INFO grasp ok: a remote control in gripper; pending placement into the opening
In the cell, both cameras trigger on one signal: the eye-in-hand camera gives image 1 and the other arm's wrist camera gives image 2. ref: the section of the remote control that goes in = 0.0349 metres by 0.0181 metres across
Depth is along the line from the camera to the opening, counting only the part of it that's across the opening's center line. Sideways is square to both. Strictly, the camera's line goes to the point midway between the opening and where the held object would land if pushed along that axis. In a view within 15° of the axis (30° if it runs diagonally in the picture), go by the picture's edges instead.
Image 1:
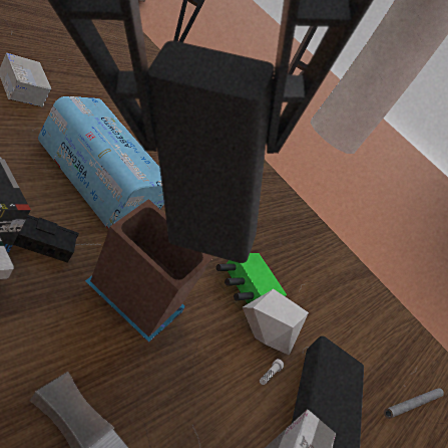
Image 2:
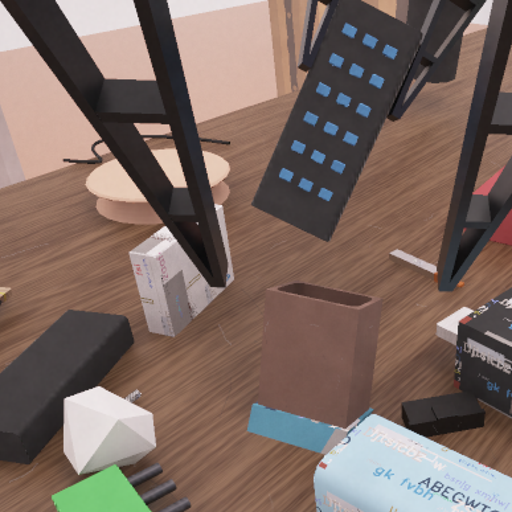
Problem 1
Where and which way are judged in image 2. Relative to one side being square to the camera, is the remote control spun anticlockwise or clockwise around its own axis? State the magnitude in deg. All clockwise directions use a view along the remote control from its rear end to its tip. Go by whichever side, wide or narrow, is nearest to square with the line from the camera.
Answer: 6 degrees clockwise

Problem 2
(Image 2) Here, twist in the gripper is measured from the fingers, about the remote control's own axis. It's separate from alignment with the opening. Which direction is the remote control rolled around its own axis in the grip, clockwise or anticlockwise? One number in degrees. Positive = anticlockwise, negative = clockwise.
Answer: -18

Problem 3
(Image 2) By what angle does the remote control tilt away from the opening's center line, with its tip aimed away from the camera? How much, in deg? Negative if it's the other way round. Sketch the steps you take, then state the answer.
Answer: If it were straight, the remote control would be seen about 82° from end-on
It's seen about 87° from end-on
Its rear end leans 87 - 82 = 5° further from the camera, so its tip points nearer to the camera
=> -5

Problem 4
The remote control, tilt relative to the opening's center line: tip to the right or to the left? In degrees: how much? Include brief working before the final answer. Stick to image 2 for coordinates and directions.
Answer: Tip at [291, 223]
50 mm back along its center line: [341, 111]
If it were straight, that would be at [301, 97]
The difference has a component of 41.3 px to the right
At about 2.49 px/mm, that's 41.3 / 2.49 = 16.6 mm
Its rear end leans asin(16.6 / 50) = 19° that way, so its tip points to the left
=> 19 degrees left

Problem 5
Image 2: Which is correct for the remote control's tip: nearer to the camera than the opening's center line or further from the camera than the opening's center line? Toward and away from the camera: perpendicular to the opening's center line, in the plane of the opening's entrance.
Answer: Further

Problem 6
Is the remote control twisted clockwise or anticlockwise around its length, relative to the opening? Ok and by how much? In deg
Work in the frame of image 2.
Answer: 20 degrees anticlockwise

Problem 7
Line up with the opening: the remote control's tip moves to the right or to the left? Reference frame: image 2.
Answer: Right

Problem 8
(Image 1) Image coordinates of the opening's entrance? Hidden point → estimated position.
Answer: [163, 242]

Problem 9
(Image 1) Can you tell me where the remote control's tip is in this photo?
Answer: [212, 236]

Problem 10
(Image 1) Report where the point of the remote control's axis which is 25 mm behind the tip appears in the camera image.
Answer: [212, 201]

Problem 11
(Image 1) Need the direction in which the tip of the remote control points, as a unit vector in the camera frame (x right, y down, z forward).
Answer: [-0.05, 0.60, 0.80]

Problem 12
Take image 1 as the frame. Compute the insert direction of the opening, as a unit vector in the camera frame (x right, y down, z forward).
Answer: [-0.39, 0.58, 0.72]

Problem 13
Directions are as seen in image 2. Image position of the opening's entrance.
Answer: [325, 293]

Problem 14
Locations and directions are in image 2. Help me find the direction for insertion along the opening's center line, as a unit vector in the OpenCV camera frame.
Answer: [-0.12, 0.94, 0.31]

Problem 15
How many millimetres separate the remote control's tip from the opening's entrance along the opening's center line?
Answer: 27.1 mm

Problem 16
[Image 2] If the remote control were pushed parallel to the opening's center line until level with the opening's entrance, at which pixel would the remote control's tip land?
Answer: [286, 286]

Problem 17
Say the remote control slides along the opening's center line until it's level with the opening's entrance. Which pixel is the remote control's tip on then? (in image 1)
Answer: [193, 267]

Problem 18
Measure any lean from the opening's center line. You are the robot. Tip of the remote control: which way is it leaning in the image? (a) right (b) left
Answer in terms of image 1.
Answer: a

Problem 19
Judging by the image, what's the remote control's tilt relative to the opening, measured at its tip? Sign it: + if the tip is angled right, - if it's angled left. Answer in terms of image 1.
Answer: 18°
